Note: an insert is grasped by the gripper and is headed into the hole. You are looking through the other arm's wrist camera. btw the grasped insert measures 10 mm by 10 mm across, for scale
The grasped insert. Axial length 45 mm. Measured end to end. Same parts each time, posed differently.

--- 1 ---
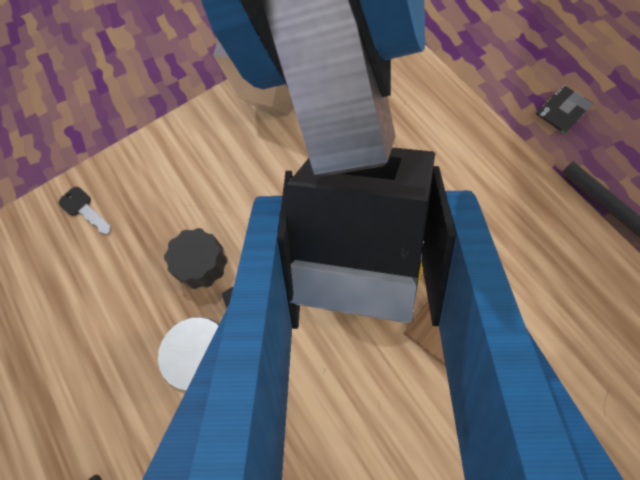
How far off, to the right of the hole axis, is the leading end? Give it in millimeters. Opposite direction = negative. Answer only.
-1.5
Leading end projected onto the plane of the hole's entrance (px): [355, 193]

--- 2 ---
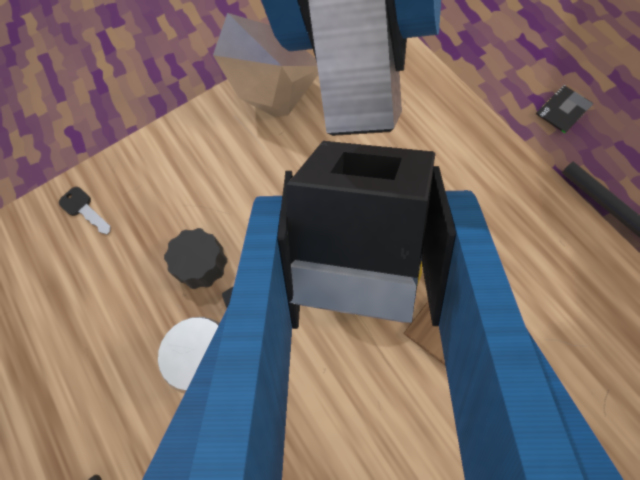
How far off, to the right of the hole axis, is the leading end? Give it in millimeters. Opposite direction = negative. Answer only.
-0.6
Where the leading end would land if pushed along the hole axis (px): [363, 170]

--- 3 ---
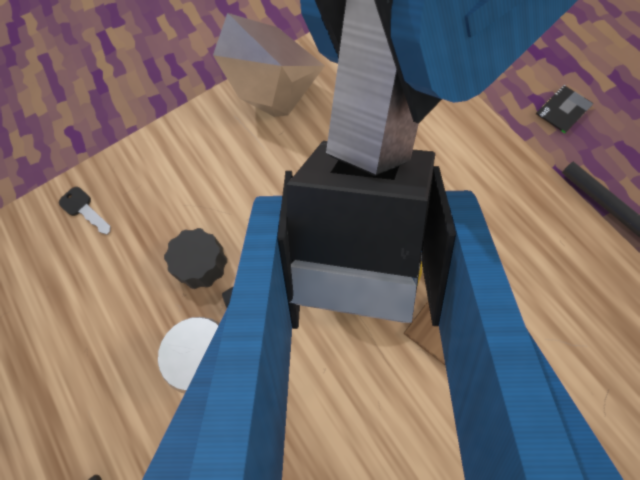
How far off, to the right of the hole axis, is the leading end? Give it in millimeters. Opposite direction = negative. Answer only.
0.0
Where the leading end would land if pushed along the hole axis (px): [367, 165]

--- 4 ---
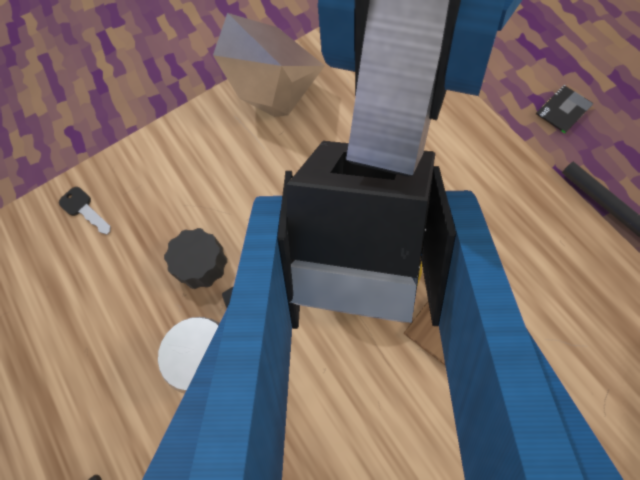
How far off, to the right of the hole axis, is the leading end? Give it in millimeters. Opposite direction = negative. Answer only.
+2.8
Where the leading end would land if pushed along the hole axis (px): [384, 176]

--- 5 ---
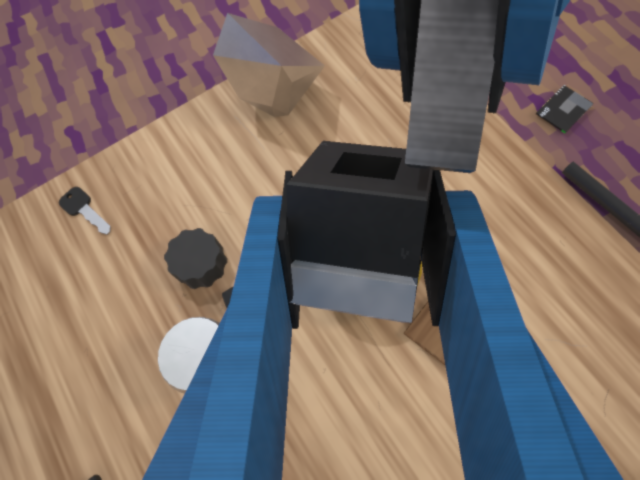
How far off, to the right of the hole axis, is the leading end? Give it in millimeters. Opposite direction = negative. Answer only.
+11.4
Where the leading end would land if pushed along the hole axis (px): [438, 179]

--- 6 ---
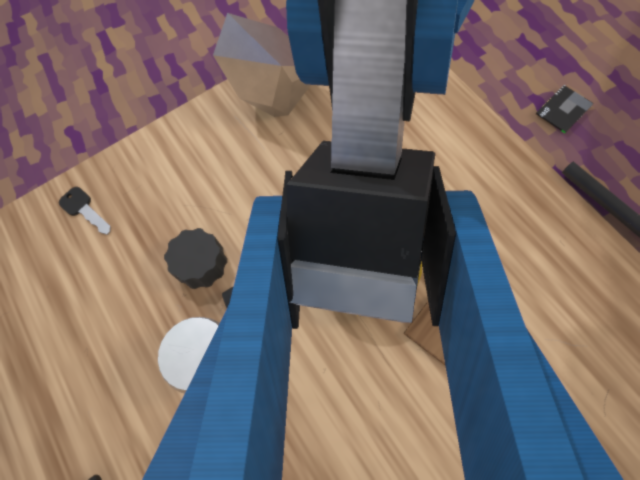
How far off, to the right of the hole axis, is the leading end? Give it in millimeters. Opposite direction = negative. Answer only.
0.0
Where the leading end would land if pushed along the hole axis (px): [367, 165]

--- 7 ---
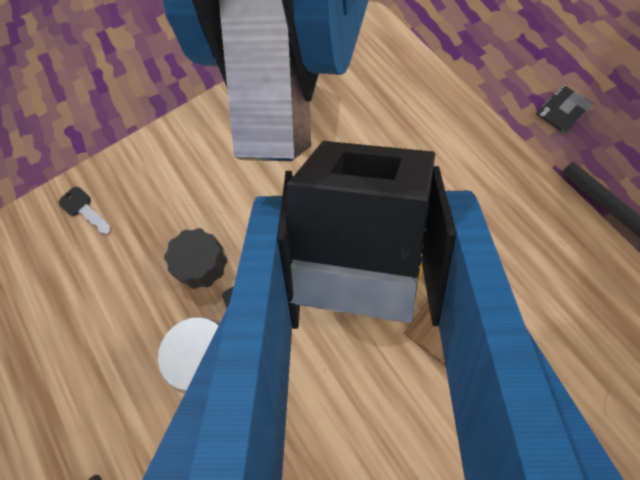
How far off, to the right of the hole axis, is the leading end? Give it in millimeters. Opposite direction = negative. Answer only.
-15.4
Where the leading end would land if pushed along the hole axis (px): [274, 161]

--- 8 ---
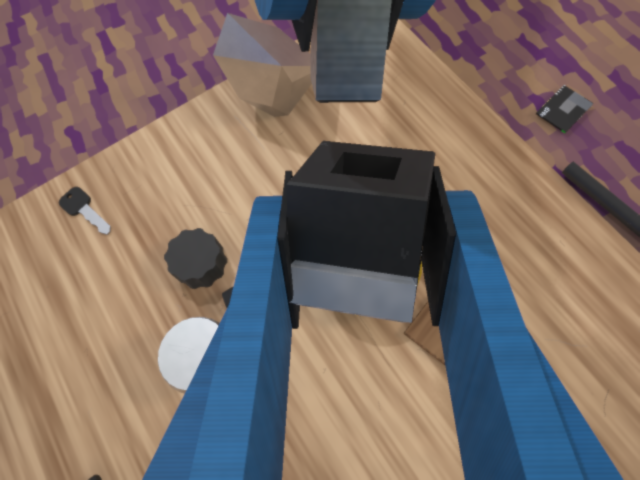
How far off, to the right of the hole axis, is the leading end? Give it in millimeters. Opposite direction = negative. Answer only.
-4.4
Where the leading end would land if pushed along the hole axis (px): [341, 157]
